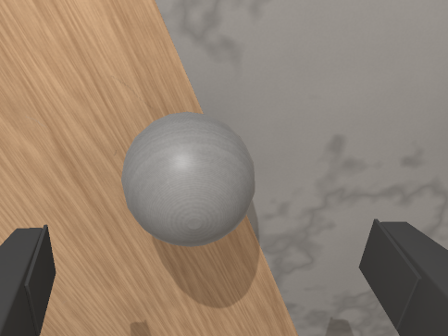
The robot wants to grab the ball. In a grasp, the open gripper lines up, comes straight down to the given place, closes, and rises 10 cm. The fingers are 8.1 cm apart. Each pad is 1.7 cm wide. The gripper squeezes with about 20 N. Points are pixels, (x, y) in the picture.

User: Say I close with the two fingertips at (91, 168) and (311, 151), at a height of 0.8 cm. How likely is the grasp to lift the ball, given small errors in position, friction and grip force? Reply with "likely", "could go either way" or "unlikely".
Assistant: likely
